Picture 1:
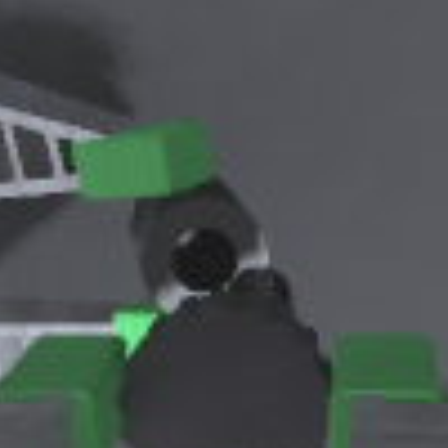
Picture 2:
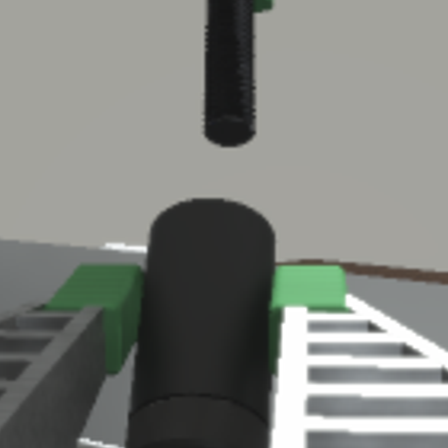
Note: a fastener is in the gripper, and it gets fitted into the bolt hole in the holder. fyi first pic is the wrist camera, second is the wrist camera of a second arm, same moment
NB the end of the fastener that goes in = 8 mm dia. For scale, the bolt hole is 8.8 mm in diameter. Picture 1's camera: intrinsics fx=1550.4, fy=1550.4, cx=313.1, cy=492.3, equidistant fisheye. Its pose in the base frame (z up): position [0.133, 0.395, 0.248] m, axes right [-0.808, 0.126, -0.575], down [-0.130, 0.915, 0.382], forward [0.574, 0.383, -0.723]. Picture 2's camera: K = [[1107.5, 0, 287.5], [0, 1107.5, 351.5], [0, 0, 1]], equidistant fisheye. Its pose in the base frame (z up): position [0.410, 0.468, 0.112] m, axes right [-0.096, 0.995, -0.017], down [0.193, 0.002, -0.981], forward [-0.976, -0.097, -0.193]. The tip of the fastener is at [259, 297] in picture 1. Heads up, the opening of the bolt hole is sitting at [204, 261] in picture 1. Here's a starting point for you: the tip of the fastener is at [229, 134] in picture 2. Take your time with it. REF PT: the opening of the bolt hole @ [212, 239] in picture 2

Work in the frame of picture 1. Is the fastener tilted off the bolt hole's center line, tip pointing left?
no
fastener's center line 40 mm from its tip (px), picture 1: [231, 388]
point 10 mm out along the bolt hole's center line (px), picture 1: [212, 275]
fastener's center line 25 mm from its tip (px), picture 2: [230, 8]
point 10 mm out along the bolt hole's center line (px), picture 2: [216, 184]
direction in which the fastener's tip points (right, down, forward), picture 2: [0.02, 0.92, -0.39]
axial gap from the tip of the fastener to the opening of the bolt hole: 24 mm
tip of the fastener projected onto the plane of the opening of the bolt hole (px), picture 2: [220, 259]
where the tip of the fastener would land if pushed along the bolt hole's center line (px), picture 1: [236, 259]
